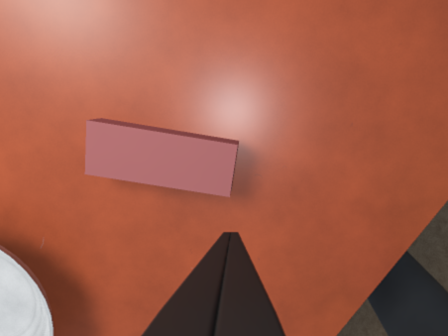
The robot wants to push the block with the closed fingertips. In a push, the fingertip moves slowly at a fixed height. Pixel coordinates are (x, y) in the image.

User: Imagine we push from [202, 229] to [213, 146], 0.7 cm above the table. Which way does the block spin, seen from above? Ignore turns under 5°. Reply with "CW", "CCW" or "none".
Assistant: CCW

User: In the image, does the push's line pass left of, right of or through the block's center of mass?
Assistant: Right of it

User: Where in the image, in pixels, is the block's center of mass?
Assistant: [164, 156]
